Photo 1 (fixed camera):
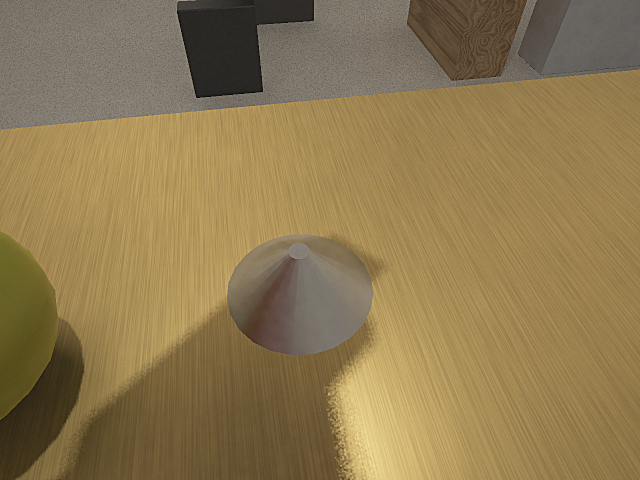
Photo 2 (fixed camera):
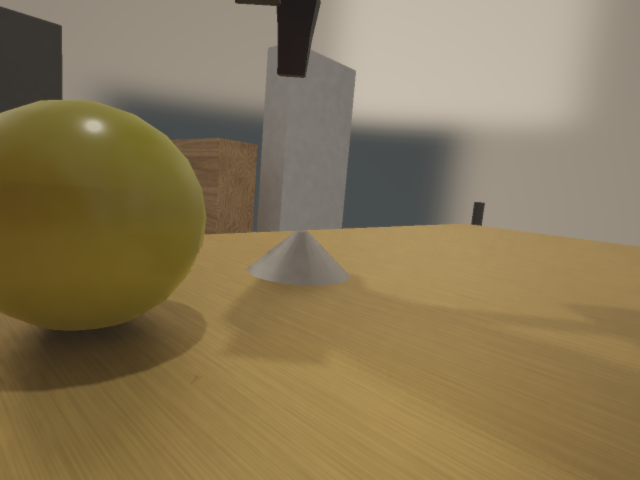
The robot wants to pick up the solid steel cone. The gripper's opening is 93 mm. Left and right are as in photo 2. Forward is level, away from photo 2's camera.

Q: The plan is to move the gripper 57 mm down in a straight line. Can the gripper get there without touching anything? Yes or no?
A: Yes
